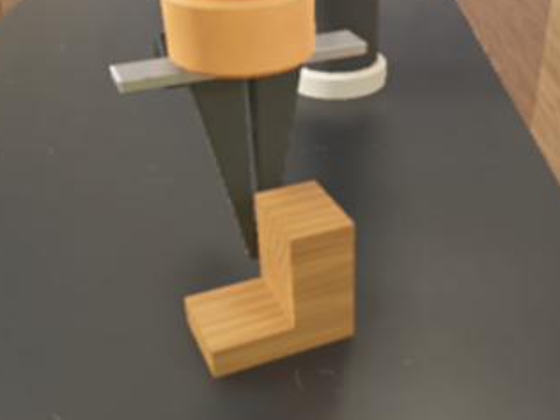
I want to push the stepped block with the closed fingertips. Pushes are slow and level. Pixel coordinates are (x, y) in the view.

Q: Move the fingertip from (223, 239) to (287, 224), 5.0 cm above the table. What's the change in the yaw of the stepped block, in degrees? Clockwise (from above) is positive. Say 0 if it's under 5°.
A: 31
